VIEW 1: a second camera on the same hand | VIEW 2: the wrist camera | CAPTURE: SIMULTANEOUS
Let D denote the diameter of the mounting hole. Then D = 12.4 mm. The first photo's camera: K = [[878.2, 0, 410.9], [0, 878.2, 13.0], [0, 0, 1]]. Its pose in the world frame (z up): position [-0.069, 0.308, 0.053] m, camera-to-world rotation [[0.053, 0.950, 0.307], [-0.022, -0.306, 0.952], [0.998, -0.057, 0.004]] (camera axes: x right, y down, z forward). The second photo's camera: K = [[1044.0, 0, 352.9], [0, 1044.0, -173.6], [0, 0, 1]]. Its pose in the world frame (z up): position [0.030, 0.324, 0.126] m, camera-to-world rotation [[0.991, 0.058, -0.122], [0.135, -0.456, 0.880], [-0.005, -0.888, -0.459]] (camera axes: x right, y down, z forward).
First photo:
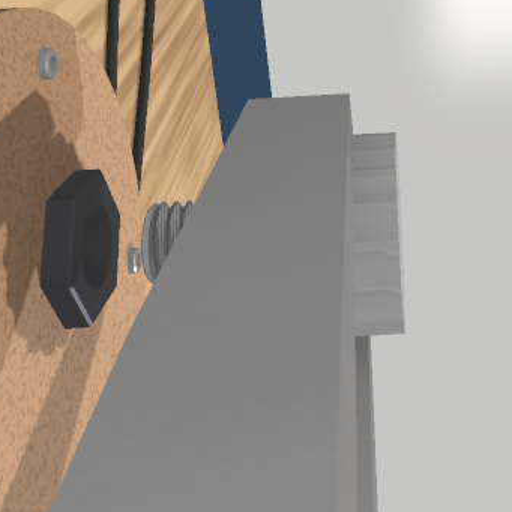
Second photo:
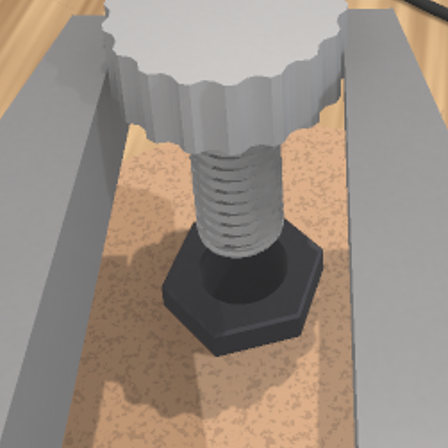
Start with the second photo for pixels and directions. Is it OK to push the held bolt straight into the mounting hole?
Yes. It's lined up and straight, so push it straight in.
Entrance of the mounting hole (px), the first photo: (97, 245)
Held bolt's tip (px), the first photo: (152, 243)
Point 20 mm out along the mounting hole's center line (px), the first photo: (233, 237)
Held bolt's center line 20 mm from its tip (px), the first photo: (288, 235)
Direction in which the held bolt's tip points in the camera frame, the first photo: [-1.00, 0.05, -0.01]
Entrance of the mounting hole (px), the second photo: (243, 265)
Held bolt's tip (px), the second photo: (240, 224)
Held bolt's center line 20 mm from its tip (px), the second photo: (233, 110)
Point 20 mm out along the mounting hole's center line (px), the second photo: (235, 157)
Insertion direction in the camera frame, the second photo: [0.00, 0.89, 0.46]
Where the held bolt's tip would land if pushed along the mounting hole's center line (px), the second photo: (244, 265)
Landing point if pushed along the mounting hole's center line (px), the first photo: (97, 246)
